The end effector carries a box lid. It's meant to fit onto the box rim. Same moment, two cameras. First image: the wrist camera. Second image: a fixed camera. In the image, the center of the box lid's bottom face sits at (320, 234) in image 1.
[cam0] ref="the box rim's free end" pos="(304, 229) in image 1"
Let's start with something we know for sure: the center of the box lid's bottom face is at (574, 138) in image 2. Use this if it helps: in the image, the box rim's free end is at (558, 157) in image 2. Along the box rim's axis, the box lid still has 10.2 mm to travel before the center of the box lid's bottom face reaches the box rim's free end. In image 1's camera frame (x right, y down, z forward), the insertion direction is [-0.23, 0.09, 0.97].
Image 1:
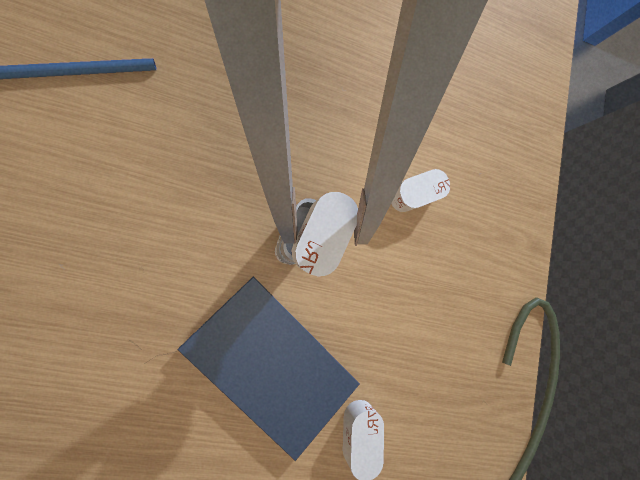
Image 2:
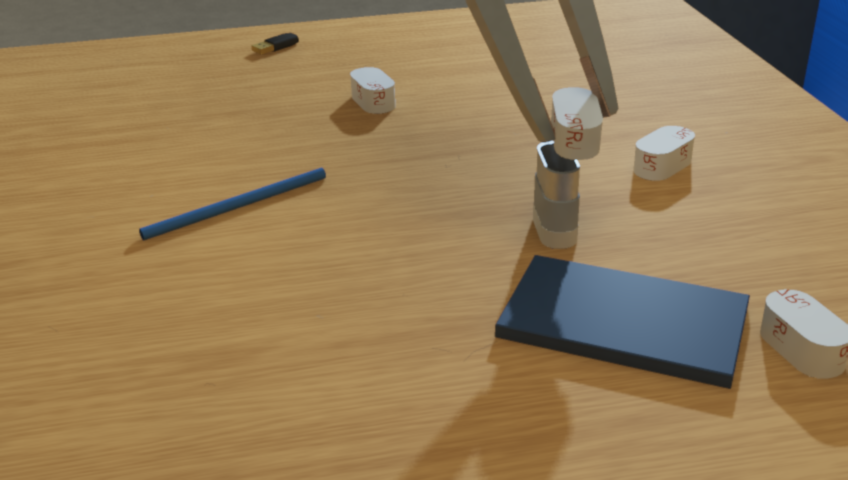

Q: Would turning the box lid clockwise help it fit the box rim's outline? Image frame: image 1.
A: No.
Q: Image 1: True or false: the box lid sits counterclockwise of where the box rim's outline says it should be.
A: False.
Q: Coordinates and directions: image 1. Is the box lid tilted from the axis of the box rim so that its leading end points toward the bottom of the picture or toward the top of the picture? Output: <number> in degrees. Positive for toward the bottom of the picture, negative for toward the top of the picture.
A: -5
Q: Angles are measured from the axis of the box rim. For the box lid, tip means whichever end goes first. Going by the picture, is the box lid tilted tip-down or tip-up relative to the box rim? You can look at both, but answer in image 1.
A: tip-up
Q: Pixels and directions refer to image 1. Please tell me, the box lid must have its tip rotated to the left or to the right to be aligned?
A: To the left.
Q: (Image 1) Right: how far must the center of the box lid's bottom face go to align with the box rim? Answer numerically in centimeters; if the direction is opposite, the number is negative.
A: -0.64
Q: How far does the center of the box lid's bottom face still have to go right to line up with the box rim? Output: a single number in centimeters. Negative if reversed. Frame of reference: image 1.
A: -0.64
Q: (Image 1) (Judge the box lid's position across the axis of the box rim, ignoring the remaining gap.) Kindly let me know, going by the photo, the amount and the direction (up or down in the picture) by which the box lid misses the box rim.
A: Down, 3.6 mm
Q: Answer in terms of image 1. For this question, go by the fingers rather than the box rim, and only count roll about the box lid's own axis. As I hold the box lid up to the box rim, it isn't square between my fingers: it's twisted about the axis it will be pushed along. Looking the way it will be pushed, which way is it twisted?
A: Clockwise
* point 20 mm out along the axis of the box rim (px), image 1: (312, 224)
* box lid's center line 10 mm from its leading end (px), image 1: (324, 234)
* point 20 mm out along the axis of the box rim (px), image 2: (560, 119)
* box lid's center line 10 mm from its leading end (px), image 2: (576, 119)
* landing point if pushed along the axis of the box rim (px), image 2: (573, 157)
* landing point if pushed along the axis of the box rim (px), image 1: (316, 236)
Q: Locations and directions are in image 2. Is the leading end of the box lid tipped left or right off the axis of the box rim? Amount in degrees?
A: left, 1°
